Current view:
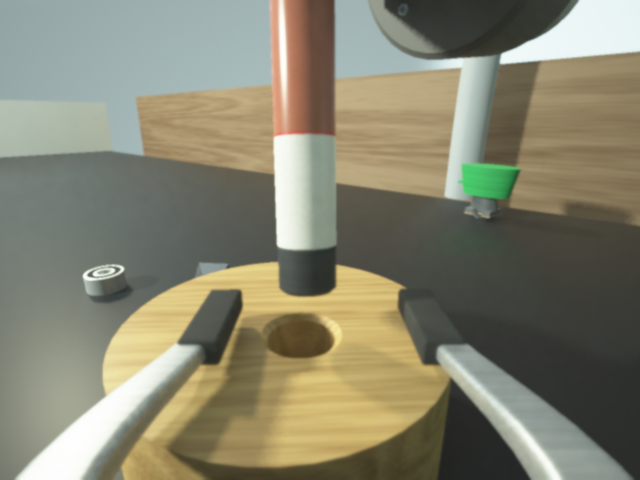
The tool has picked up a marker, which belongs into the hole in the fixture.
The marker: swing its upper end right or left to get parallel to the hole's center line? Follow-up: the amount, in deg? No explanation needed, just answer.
right, 0.5 degrees
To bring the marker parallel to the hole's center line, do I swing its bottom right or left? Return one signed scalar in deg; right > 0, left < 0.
-0.5
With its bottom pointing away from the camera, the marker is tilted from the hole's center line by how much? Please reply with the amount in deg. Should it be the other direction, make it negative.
-8.8
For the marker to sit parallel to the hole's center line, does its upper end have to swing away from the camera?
no
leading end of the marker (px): (307, 289)
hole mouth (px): (301, 333)
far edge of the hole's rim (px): (301, 315)
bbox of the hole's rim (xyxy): [267, 315, 335, 354]
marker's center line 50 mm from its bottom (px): (304, 108)
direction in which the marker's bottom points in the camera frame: [0.02, 0.99, 0.16]
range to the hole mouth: 11.3 cm
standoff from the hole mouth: 14 mm
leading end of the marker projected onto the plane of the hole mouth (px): (308, 332)
